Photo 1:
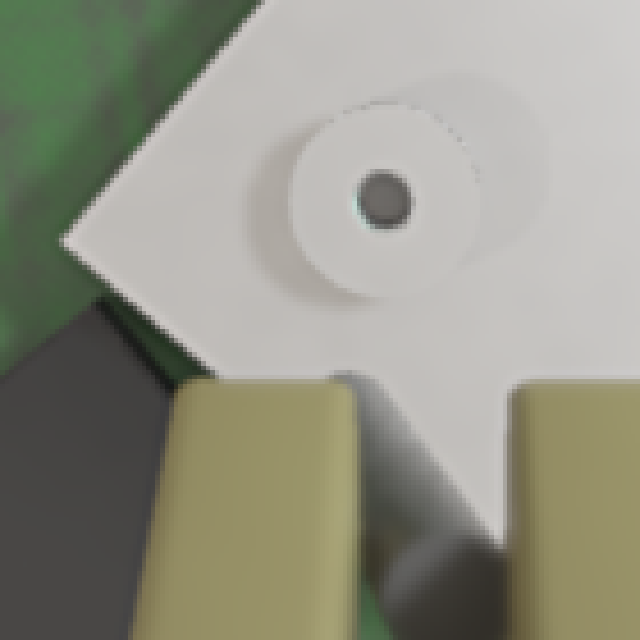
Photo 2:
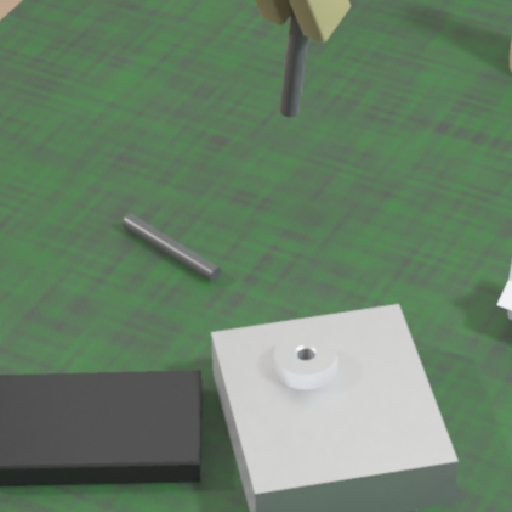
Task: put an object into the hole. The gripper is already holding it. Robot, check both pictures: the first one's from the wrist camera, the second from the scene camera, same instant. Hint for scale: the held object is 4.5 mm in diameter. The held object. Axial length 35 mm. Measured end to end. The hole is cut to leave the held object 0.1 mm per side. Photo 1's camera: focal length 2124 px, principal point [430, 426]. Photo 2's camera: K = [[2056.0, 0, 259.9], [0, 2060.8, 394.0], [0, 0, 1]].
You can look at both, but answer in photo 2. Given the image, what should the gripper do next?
Tilt the object's tail end 6 degrees left and 4 degrees farther from the camera, pivoting on its tip. Move the object 3.0 mm right and 3.7 mm farther from the camera. Then slide it straight in.
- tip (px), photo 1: [348, 417]
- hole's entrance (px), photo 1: [385, 202]
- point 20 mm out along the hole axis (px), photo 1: [379, 221]
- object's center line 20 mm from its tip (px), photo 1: [396, 502]
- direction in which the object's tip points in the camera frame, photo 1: [-0.13, -0.17, 0.98]
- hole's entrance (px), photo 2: [305, 353]
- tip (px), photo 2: [289, 110]
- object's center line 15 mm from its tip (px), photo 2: [295, 58]
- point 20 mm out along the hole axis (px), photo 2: [304, 293]
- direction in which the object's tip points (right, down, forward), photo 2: [-0.08, 0.67, 0.74]
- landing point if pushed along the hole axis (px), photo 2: [293, 363]
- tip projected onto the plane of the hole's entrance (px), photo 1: [383, 259]
